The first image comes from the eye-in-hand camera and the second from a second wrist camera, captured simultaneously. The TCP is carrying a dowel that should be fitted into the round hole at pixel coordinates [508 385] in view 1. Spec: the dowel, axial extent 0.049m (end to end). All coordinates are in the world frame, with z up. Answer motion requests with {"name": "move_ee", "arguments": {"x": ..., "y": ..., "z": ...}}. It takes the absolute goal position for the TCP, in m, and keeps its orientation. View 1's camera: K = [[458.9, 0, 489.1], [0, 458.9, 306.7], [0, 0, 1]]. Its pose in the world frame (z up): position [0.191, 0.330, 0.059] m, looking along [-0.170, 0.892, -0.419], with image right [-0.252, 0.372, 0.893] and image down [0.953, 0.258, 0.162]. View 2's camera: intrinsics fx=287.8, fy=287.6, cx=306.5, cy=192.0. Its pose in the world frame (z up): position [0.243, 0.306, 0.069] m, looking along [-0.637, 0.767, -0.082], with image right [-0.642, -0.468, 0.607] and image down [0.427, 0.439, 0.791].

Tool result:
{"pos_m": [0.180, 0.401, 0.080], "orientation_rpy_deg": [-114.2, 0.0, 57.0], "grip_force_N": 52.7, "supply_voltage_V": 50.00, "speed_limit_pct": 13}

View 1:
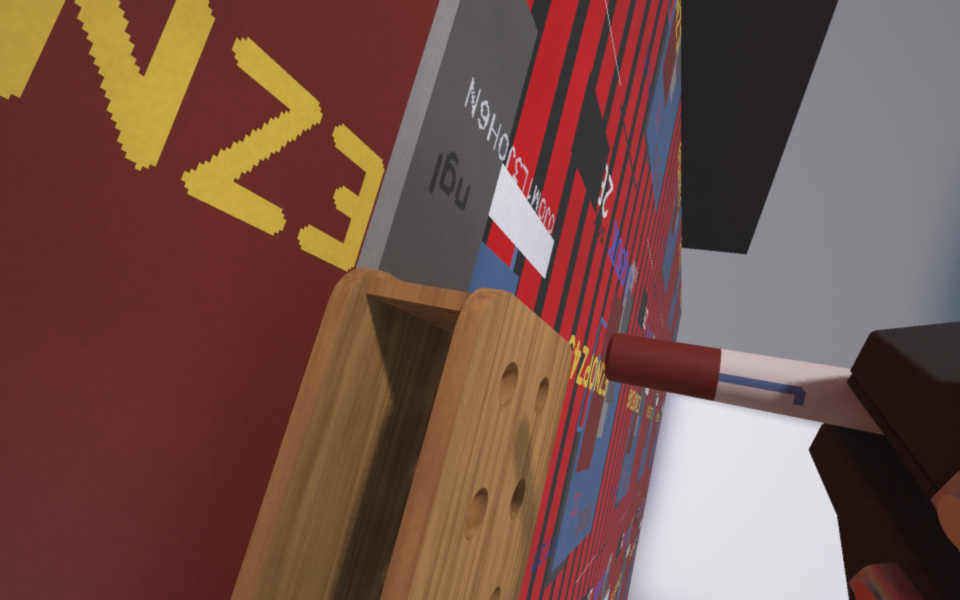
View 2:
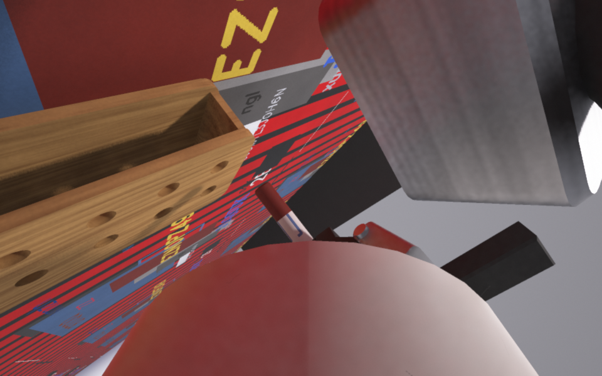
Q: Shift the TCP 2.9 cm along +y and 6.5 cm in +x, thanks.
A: {"name": "move_ee", "arguments": {"x": 0.245, "y": 0.430, "z": 0.080}}
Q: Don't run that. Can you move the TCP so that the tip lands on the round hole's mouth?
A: {"name": "move_ee", "arguments": {"x": 0.188, "y": 0.404, "z": 0.065}}
